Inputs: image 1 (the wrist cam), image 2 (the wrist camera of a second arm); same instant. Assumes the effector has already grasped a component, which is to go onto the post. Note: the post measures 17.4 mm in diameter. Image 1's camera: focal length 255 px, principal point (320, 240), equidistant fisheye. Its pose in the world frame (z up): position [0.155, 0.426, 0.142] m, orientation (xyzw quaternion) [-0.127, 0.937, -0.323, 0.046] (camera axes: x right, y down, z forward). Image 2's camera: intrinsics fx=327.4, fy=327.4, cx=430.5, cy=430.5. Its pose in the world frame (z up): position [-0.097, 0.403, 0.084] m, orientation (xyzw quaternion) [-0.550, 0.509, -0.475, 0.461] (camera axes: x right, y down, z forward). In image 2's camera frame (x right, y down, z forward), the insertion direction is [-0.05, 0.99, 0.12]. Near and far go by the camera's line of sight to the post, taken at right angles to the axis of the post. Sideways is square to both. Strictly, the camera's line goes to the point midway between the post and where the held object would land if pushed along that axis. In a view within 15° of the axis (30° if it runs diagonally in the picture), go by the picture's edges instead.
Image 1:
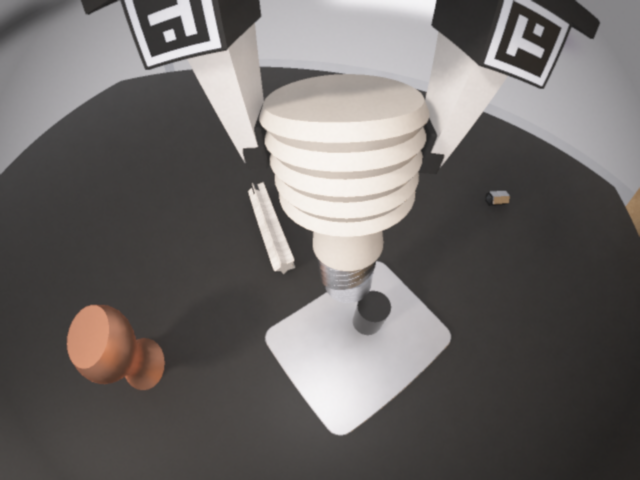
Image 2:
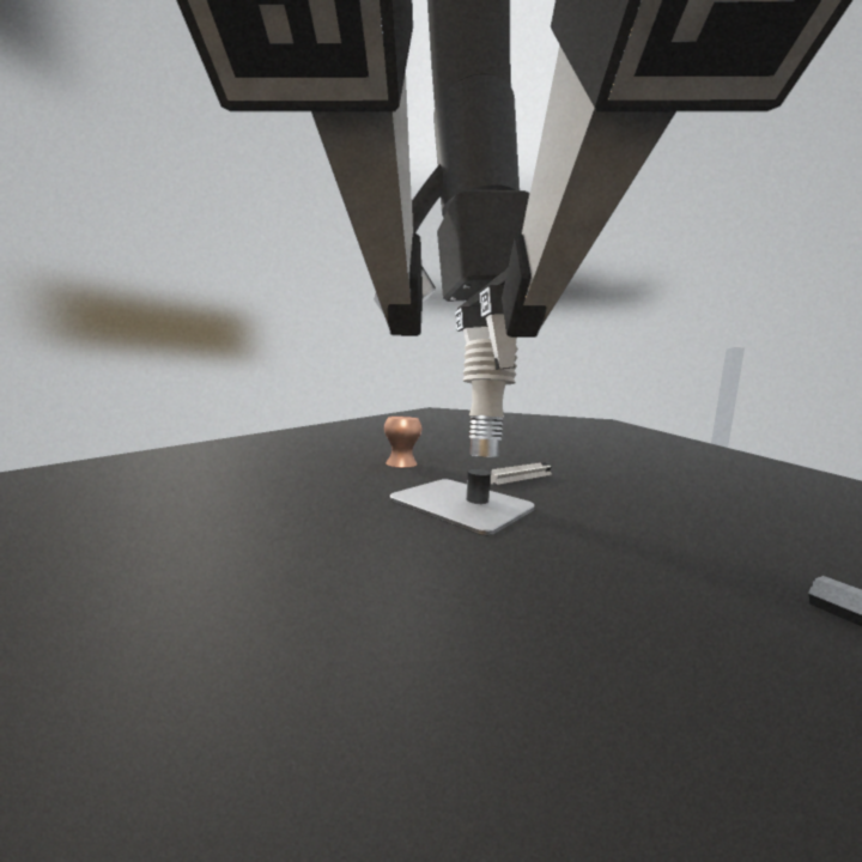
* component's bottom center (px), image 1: (348, 282)
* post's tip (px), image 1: (374, 306)
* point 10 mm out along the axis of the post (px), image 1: (378, 297)
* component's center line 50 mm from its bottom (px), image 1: (347, 203)
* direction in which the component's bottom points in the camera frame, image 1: [0.09, 0.64, 0.77]
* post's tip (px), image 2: (479, 472)
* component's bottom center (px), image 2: (483, 455)
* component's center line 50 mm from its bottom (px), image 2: (488, 391)
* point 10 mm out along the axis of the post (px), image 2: (480, 458)
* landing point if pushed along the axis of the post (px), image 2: (483, 467)
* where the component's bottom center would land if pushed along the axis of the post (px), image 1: (346, 291)
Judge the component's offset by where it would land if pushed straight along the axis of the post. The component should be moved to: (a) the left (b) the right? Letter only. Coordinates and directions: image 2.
a
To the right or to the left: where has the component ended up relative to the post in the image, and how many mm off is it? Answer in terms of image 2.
To the right, 2.4 mm
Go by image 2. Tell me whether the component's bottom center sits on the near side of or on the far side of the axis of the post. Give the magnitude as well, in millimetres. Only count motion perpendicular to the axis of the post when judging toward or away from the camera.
far side, 15.8 mm
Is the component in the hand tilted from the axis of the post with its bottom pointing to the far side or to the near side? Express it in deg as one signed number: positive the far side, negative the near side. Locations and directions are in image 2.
-5
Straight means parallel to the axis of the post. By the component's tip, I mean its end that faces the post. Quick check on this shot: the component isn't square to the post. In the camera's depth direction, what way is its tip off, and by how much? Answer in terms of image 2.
Toward the camera, 5°
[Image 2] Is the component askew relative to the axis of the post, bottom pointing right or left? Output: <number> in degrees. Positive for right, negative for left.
0
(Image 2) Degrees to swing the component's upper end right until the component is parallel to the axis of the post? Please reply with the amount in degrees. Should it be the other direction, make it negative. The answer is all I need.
0
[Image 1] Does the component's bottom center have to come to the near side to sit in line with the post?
yes
